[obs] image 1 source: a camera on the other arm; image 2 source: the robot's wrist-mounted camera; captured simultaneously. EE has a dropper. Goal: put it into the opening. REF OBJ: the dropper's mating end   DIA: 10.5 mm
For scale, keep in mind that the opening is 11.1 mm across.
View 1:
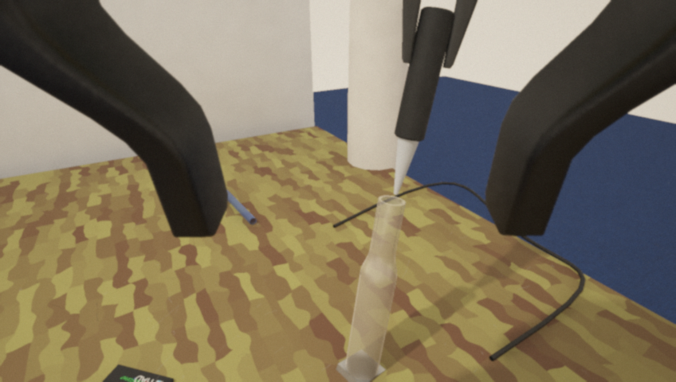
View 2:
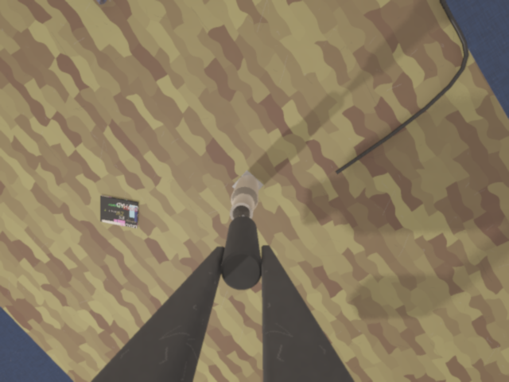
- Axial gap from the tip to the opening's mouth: 4.1 mm
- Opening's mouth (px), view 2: (241, 213)
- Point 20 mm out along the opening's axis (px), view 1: (398, 163)
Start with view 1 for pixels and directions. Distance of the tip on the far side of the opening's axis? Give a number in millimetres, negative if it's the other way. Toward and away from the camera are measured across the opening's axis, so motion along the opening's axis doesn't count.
-0.6
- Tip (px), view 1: (395, 193)
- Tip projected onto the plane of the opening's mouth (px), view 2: (243, 215)
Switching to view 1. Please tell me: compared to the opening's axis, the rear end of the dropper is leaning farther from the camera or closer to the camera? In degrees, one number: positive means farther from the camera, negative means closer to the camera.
2
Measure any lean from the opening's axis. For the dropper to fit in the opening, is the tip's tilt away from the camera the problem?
No
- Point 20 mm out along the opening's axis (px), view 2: (239, 222)
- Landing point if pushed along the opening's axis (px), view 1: (394, 201)
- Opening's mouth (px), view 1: (391, 200)
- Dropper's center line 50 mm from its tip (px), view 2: (242, 241)
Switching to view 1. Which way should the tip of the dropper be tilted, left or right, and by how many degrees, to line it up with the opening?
Right, 2 degrees
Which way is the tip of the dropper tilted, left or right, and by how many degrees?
Left, 2 degrees
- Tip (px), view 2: (243, 216)
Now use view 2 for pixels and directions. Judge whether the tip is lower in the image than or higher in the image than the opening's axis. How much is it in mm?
Lower, 0.7 mm
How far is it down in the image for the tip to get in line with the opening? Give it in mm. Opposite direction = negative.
-0.7
